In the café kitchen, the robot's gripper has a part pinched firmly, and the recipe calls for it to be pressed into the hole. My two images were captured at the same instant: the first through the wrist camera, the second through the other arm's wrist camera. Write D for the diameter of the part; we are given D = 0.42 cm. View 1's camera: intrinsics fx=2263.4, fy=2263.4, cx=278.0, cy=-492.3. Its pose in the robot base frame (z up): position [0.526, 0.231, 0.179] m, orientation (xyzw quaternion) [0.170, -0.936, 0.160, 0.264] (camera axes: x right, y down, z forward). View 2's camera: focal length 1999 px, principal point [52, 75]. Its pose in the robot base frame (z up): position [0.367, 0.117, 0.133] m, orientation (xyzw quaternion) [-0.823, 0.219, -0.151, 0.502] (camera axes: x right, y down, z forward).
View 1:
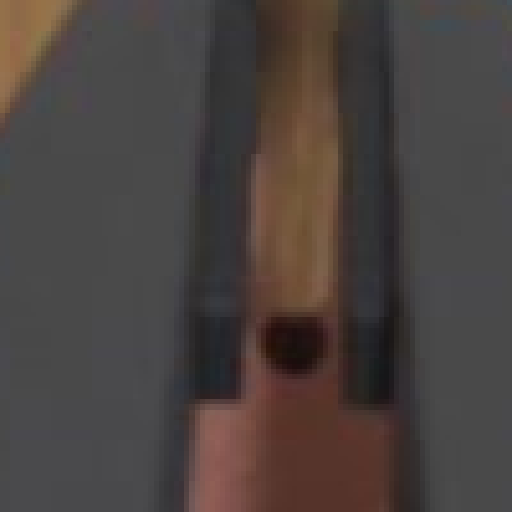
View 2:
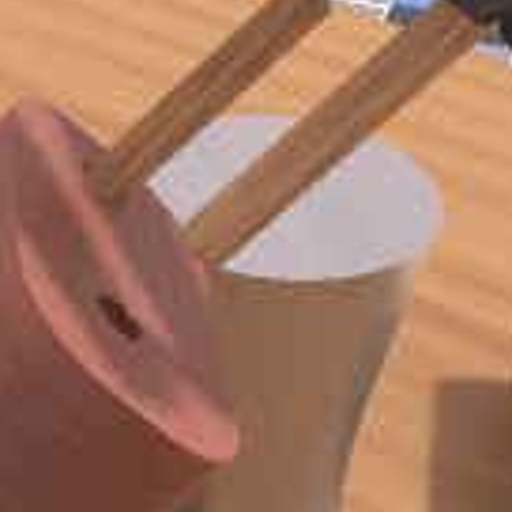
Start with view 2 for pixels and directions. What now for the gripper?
It's lined up and straight, so push it straight in.
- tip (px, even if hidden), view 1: [294, 286]
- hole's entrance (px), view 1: [293, 340]
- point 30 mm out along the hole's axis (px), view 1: [298, 120]
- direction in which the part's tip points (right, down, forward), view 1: [0.00, 0.68, 0.73]
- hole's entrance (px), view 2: [120, 315]
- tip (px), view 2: [196, 250]
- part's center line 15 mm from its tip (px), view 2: [345, 118]
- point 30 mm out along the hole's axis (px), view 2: [417, 52]
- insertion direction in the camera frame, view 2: [-0.69, 0.66, 0.30]
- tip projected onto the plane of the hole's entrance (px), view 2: [121, 317]
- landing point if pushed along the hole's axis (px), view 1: [293, 338]
